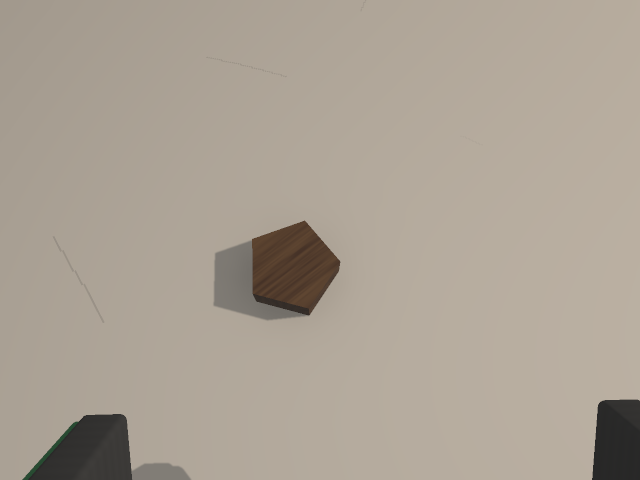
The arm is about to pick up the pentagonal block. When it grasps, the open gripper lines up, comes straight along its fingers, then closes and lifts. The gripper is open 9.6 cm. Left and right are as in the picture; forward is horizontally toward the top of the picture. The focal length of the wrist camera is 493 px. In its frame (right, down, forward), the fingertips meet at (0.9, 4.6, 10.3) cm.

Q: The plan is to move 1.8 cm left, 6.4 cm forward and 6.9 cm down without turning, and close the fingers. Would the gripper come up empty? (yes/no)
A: yes

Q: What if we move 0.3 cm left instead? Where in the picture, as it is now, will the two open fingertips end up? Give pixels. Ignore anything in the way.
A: (119, 467) and (580, 453)

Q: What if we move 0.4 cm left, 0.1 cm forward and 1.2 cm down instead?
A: (132, 459) and (546, 447)

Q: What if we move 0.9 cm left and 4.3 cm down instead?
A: (152, 455) and (483, 445)

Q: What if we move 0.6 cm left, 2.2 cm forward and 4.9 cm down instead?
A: (175, 378) and (479, 370)
